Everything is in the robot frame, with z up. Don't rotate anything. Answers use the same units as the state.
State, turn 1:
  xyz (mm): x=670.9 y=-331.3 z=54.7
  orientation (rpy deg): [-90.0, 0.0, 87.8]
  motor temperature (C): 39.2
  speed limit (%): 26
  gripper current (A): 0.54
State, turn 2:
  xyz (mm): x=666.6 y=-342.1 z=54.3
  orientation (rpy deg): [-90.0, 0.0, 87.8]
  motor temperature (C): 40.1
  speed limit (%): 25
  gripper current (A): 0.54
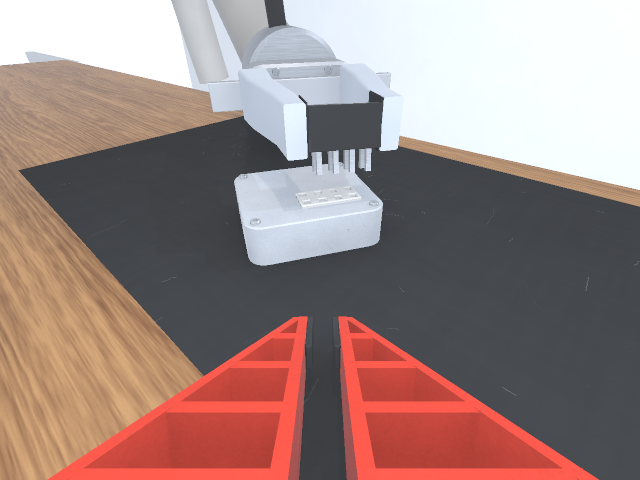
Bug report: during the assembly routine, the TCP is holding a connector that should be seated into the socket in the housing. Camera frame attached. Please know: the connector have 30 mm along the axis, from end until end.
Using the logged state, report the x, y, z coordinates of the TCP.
x=666.6 y=-342.1 z=54.3

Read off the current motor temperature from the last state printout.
40.1 C

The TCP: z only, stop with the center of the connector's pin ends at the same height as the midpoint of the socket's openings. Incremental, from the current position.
x=0.0 y=0.0 z=-11.5
